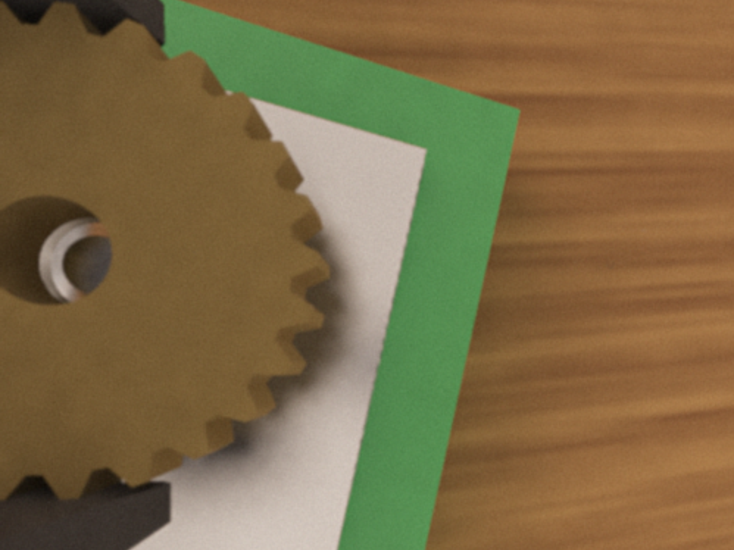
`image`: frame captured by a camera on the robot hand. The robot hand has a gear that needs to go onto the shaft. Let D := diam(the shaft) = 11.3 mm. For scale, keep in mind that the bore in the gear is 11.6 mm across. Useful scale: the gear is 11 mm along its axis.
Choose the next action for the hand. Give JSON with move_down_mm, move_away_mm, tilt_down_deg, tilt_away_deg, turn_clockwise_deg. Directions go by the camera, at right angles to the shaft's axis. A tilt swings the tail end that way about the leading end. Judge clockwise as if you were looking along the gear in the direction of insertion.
{"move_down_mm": -0.1, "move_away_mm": 0.0, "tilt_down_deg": 0, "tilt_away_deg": 0, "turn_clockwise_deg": 0}

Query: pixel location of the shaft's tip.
[97, 265]

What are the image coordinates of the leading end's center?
[96, 265]

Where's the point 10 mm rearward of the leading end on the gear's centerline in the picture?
[51, 251]

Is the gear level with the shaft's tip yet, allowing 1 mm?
Yes

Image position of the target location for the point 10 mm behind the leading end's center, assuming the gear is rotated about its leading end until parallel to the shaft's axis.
[51, 251]

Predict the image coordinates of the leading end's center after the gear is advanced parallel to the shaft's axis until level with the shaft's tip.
[96, 265]
